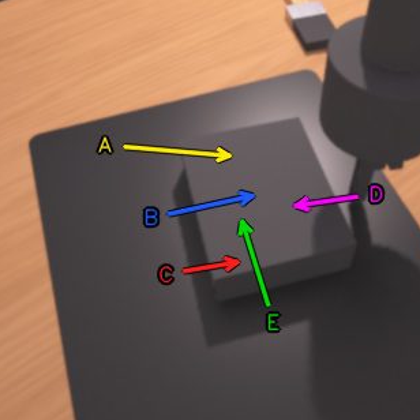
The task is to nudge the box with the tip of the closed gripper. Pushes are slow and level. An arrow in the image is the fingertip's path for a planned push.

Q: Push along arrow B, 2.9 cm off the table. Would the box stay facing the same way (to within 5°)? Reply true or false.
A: true
